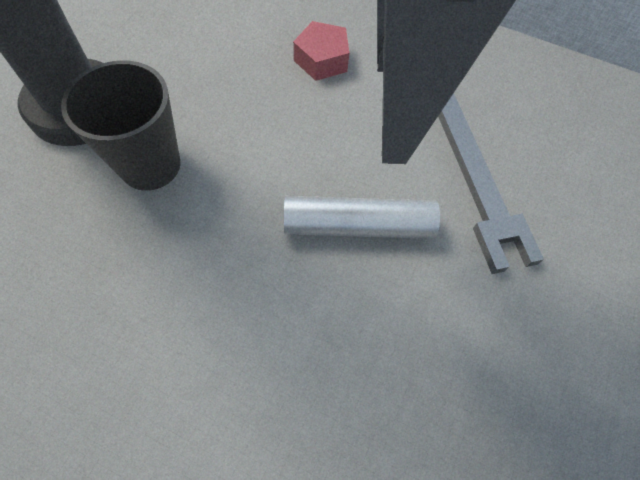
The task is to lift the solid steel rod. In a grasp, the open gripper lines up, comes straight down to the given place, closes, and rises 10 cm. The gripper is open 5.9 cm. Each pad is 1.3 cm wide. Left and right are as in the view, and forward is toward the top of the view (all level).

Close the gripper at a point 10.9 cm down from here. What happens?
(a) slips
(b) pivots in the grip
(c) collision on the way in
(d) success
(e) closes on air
a
